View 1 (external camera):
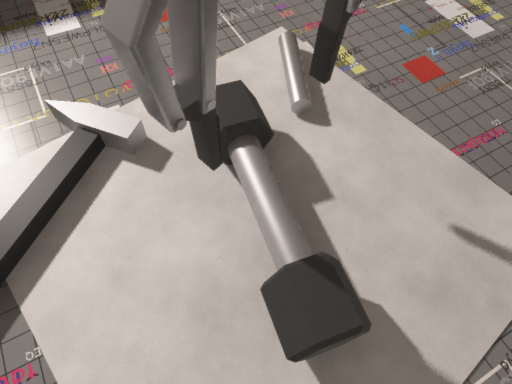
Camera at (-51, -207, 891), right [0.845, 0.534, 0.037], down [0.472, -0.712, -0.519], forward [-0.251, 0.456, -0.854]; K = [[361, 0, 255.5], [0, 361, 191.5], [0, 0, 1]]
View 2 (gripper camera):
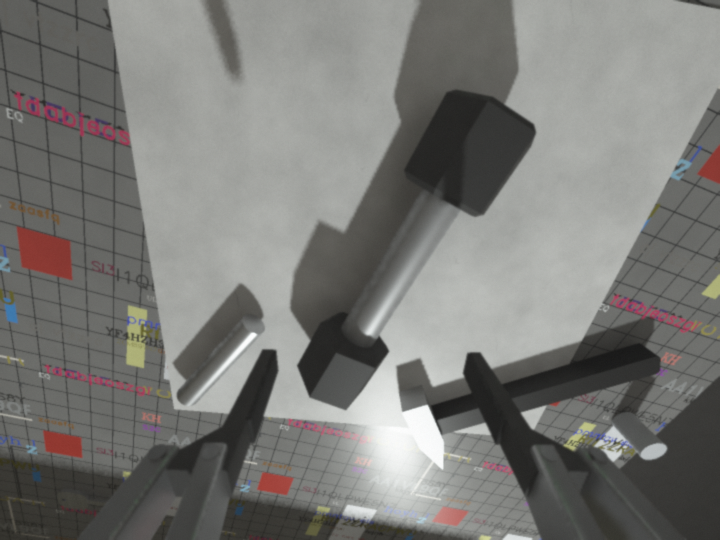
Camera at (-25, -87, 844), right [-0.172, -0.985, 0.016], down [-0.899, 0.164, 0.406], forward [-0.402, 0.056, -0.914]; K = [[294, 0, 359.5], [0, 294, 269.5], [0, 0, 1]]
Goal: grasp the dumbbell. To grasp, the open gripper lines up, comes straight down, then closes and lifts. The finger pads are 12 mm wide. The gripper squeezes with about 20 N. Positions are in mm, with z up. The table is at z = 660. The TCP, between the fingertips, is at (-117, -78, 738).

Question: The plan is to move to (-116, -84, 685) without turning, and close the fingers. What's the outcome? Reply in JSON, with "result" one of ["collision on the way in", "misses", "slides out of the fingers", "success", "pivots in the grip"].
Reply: {"result": "slides out of the fingers"}

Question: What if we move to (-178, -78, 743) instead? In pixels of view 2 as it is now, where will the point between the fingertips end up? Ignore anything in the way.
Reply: (390, 458)

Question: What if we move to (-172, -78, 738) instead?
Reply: (388, 442)

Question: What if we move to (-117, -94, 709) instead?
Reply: (399, 319)

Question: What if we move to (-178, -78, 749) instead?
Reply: (392, 471)
